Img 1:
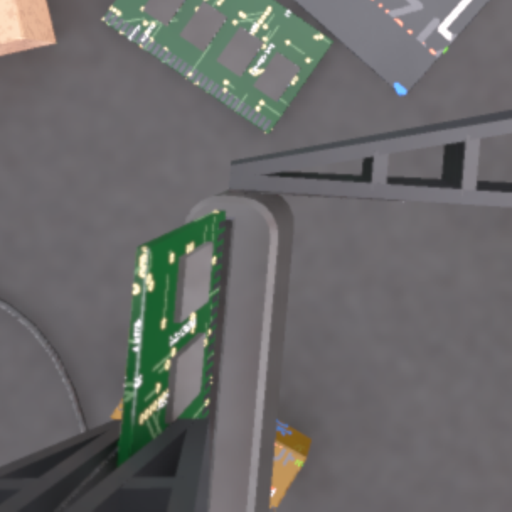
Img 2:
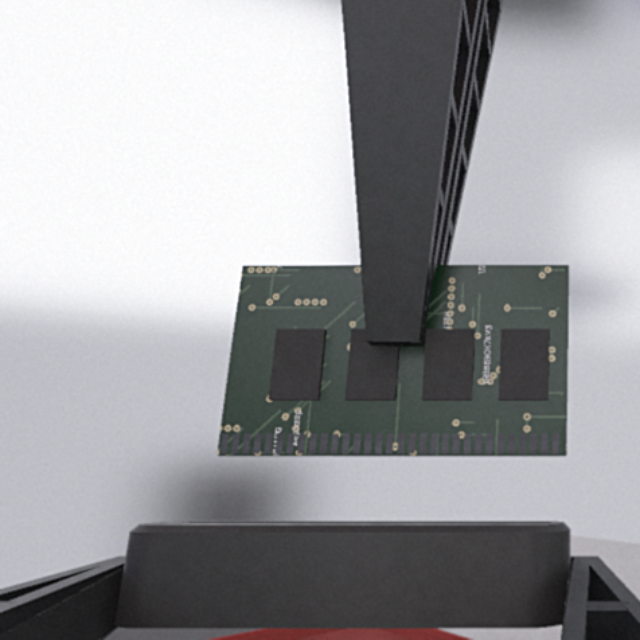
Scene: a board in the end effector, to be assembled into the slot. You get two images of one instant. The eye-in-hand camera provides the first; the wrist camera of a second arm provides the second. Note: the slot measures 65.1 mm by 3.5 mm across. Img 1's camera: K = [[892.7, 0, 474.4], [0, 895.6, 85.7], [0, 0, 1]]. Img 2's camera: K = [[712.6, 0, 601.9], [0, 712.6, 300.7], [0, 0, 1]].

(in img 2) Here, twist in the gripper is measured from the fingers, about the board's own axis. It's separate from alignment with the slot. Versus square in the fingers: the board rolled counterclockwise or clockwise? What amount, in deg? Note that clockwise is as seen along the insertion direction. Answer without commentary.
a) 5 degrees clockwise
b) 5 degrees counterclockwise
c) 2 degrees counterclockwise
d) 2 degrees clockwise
a

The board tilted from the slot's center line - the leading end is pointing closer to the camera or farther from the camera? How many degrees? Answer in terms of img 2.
0 degrees

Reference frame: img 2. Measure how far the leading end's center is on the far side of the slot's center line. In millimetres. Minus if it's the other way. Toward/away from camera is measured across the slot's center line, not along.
-4

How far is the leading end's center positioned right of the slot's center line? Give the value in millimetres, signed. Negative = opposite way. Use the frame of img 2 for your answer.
3
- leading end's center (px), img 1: (204, 401)
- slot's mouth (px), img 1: (205, 402)
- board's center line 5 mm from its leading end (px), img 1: (195, 412)
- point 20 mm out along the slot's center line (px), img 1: (168, 446)
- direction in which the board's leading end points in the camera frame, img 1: [-0.01, 0.01, 1.00]
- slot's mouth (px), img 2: (368, 522)
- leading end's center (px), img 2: (392, 456)
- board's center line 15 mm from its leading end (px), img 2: (398, 374)
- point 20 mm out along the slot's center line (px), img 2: (376, 411)
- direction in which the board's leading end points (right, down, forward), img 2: [0.00, 0.97, -0.25]
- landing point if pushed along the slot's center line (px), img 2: (388, 523)
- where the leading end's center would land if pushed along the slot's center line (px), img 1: (224, 378)
